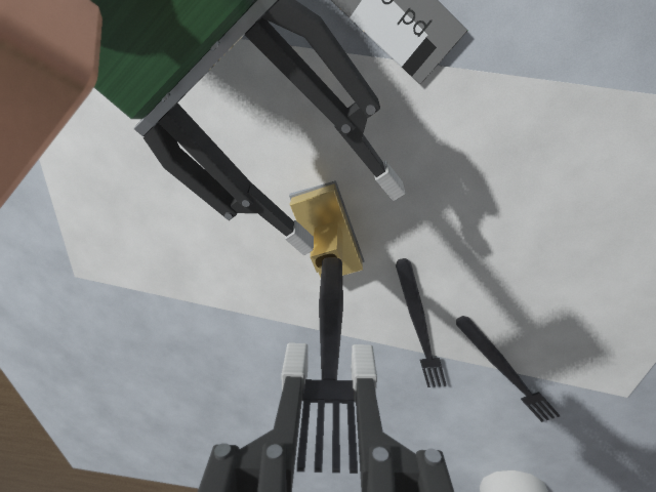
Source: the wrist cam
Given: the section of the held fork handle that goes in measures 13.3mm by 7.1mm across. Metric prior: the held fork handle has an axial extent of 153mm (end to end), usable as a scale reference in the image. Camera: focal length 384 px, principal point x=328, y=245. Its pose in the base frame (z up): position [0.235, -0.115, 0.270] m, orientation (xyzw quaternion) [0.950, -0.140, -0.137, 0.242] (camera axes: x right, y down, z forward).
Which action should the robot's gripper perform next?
Swing the held fork handle's tail end 5° farther from the camera, pivoting on its leading end. Roll it 20° counterclockwise, as seen from its tail end. Shift the held fork handle 3.7 mm left and 2.3 mm farther from the camera. Then guide it straight in.
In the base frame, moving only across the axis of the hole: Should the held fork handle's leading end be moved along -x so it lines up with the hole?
Yes
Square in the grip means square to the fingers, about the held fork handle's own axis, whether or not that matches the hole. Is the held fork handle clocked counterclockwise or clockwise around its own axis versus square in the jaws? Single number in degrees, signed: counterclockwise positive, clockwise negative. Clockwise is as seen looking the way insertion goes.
0
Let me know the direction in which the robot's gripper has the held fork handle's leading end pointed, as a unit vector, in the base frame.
[-0.21, -0.07, -0.98]
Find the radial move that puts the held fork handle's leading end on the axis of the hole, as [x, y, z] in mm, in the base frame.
[-4.3, -0.7, 0.7]
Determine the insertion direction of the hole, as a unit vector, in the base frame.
[-0.17, 0.00, -0.99]
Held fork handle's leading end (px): x=332, y=260
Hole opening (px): x=326, y=261
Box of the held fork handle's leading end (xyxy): [326, 257, 338, 263]
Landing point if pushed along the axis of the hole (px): x=332, y=258
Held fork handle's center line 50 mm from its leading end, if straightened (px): x=329, y=304
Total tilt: 5°
